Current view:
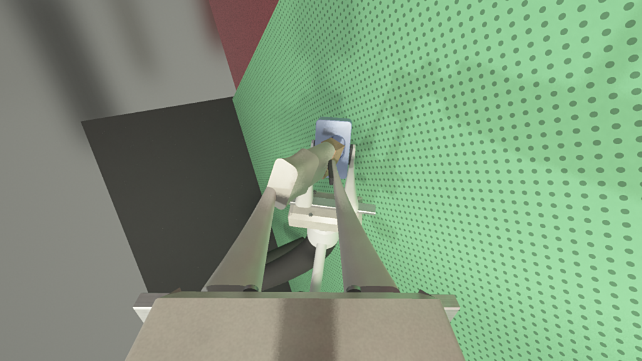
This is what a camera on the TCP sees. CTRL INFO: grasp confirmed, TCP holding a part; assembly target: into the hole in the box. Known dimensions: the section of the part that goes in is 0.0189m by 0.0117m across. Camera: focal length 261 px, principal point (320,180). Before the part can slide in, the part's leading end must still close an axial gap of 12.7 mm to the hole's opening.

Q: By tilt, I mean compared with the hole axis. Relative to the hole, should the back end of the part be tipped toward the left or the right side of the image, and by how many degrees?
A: Toward the right side, 21 degrees
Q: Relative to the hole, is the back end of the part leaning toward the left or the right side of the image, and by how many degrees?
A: Toward the left side, 21 degrees
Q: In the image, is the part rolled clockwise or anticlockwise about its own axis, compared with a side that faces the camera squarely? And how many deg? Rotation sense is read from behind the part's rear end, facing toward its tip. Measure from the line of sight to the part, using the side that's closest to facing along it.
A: 32 degrees anticlockwise
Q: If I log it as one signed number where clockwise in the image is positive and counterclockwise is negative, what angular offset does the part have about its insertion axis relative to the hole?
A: 21°
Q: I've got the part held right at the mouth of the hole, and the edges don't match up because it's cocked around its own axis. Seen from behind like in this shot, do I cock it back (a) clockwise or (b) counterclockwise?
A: b
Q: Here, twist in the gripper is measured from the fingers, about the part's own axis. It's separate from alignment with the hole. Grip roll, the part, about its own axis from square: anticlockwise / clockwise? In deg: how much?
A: 21 degrees clockwise
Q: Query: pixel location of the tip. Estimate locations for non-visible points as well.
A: (335,153)
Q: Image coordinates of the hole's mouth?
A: (335,148)
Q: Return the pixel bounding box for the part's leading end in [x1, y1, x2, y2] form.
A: [329, 145, 341, 161]
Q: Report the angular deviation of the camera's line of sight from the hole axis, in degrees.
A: 15
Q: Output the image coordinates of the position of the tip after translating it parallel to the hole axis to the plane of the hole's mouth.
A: (336,149)
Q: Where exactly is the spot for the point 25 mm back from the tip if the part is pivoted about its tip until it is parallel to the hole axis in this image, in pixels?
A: (332,163)
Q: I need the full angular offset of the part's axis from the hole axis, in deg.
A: 21
